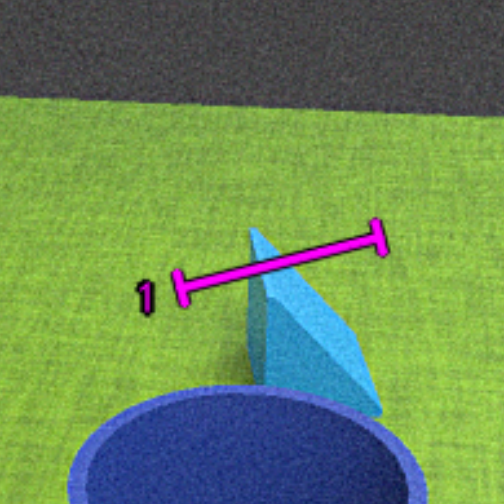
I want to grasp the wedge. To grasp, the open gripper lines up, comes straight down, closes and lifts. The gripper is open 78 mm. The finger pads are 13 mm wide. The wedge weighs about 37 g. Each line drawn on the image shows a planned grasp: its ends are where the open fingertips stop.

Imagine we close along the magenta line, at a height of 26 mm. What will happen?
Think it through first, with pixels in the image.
Open fingertips: [180, 288] and [379, 237]
Way in: clear.
The fingers overlap it by 17 mm from their tips.
They meet a corner or a slope.
That's too steep for friction to hold.
Answer: It slips out as the fingers close.
